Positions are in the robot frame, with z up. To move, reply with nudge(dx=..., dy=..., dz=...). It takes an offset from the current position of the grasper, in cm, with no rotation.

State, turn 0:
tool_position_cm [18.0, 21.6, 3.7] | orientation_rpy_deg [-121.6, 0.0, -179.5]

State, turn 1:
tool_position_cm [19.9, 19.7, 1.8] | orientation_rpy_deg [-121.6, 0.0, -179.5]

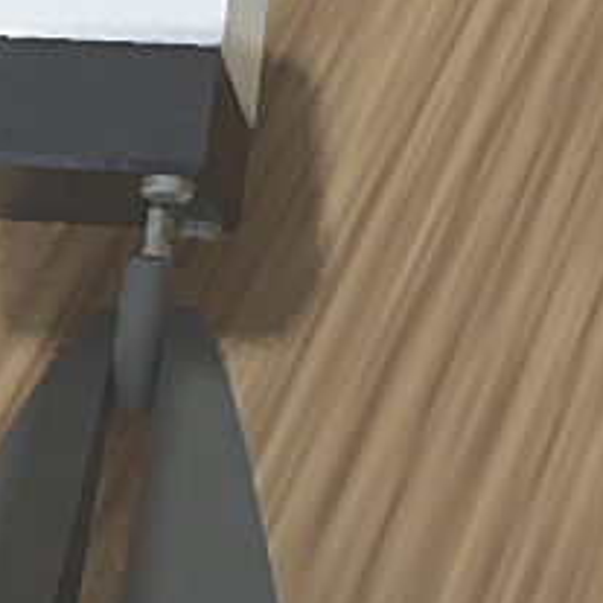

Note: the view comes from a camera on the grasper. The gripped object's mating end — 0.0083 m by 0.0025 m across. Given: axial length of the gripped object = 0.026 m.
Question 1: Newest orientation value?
[-121.6, 0.0, -179.5]
